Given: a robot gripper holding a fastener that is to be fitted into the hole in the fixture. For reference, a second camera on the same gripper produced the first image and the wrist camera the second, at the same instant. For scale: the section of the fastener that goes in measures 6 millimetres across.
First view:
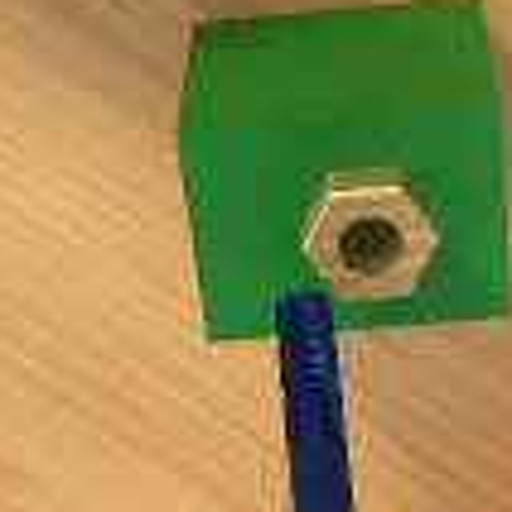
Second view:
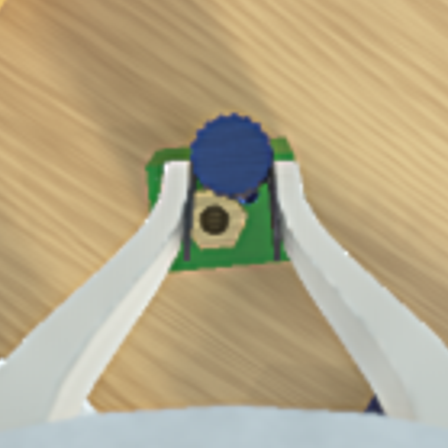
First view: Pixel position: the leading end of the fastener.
[303, 308]
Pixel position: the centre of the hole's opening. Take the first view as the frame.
[370, 246]
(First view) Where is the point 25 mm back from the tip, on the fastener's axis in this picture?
[321, 496]
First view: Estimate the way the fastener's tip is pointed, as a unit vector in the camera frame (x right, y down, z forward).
[-0.08, -0.79, 0.60]
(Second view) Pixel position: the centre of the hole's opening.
[214, 220]
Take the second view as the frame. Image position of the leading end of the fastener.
[246, 190]
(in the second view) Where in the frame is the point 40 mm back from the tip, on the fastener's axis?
[231, 154]
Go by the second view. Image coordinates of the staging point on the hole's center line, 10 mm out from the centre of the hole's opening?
[213, 229]
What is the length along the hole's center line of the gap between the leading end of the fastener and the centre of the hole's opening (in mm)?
1.0 mm
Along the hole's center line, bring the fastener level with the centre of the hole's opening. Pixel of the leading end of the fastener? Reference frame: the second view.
[246, 190]
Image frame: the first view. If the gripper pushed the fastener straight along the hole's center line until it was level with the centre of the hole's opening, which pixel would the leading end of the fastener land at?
[303, 304]
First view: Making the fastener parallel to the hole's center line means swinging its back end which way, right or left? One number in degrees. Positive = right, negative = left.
-4
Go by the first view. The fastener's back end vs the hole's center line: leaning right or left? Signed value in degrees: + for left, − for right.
-4
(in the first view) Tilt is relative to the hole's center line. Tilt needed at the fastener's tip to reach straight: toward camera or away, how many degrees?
Away, 18°
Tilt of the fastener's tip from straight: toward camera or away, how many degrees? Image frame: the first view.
Toward, 18°
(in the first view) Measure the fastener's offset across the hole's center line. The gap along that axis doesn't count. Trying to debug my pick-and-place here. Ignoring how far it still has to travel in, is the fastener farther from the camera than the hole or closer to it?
Farther
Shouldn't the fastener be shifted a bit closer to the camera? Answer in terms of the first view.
Yes
